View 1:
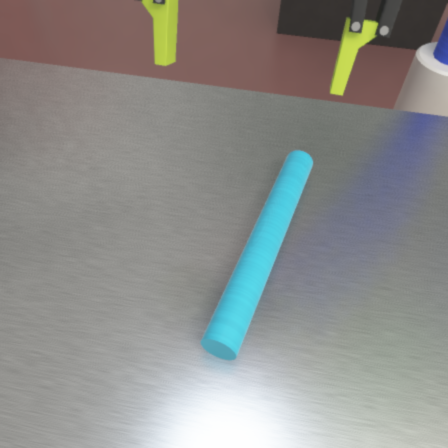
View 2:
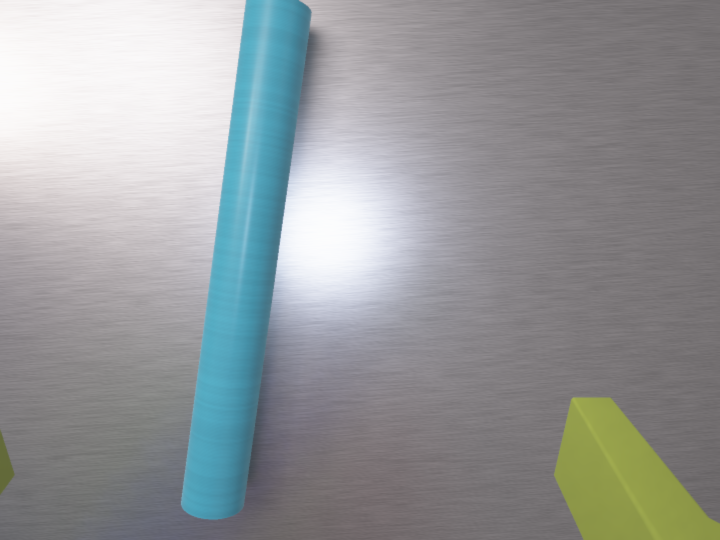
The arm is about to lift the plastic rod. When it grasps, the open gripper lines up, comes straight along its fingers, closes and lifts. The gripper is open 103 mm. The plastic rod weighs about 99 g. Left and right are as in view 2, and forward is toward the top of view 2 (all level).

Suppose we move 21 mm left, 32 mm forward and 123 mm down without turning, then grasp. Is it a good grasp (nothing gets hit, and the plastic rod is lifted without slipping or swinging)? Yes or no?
Yes
